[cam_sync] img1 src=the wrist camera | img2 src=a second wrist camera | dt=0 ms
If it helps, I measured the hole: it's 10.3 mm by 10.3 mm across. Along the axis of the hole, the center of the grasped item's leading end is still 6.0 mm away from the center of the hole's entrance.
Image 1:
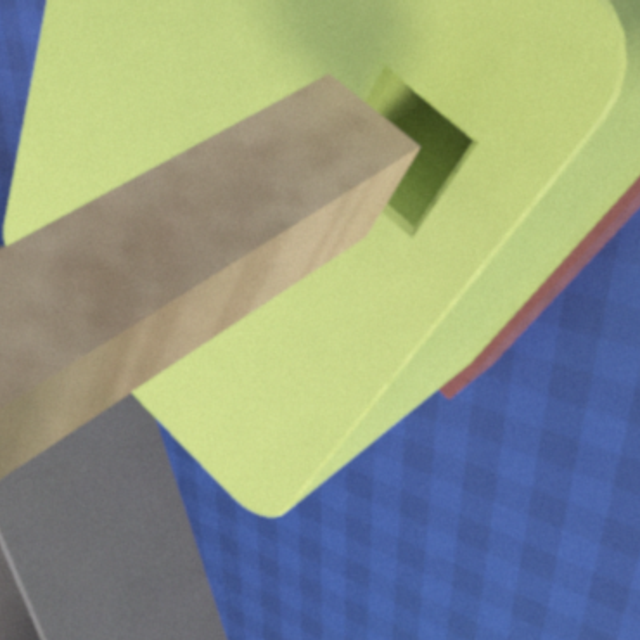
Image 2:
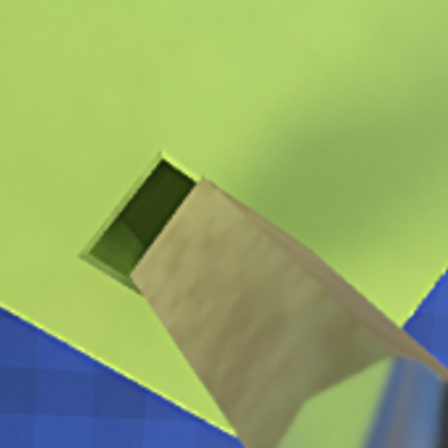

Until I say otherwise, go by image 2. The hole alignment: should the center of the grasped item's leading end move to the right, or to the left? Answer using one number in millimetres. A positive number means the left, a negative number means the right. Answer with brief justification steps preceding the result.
Leading end at [221, 260], hole at [183, 244]
Gap along the axis ≈ 6.0 mm
Pushed straight in, it lands at [206, 243]
Its miss has a component of 23.1 px to the right
Scale that way ≈ 12.39 px/mm
Offset = 23.1 / 12.39 = 1.9 mm
Answer: 1.9
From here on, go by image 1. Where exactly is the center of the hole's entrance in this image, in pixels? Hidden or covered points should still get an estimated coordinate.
[396, 151]
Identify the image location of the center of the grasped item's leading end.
[352, 155]
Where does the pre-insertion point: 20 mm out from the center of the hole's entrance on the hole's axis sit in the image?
[250, 241]
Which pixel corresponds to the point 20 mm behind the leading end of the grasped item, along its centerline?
[195, 249]
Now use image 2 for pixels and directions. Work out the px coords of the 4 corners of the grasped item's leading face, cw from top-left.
[203, 184], [299, 249], [239, 331], [138, 272]
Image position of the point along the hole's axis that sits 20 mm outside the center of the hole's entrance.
[235, 306]
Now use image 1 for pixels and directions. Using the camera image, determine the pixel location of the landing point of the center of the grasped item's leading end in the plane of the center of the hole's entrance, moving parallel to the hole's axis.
[393, 130]
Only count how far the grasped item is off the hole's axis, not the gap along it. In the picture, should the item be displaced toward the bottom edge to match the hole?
Yes
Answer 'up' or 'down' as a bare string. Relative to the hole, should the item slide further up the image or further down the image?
down
